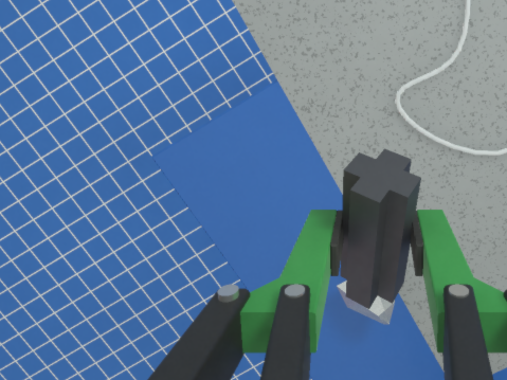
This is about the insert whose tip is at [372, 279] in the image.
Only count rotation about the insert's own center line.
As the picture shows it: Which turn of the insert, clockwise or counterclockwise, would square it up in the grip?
Counterclockwise
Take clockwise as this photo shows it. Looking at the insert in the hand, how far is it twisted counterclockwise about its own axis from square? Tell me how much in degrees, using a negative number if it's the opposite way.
-28.0
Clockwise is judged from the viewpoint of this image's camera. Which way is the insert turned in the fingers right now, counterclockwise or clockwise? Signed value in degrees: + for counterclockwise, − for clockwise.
-28.0
